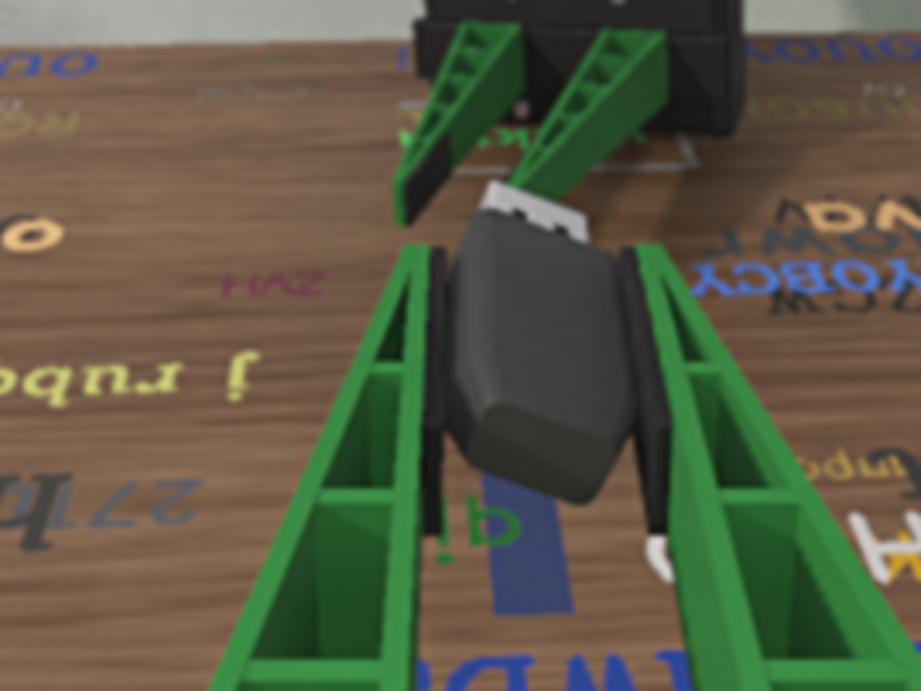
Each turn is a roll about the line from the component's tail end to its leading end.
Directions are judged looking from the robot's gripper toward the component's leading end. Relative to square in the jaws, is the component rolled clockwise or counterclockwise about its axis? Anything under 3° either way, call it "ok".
Clockwise
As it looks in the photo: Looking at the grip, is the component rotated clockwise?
Yes
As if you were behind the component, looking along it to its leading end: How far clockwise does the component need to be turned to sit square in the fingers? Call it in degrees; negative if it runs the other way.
-22
